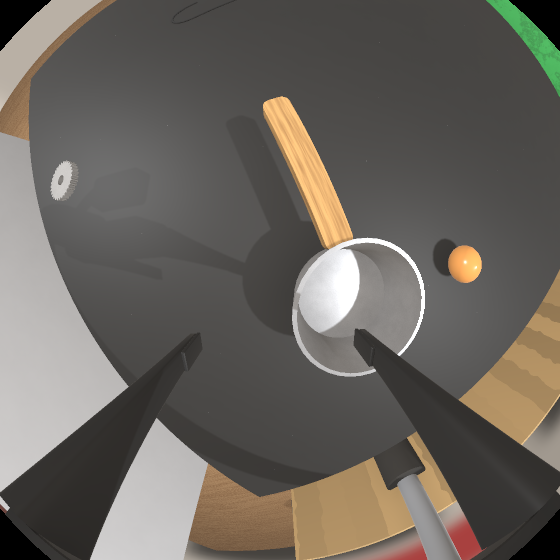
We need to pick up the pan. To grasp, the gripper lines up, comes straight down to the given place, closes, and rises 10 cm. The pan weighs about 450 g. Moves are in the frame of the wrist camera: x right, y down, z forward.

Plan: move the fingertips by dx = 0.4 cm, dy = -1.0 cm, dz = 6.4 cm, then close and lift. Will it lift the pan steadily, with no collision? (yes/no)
yes
